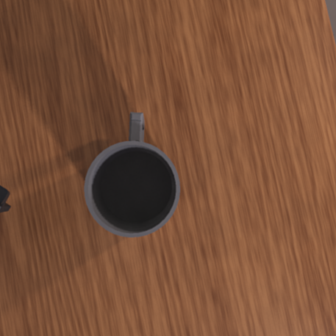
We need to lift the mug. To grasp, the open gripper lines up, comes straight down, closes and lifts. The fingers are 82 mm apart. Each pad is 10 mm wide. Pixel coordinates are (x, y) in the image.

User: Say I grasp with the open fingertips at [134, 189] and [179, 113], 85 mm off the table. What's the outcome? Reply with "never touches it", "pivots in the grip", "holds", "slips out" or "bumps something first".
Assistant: slips out
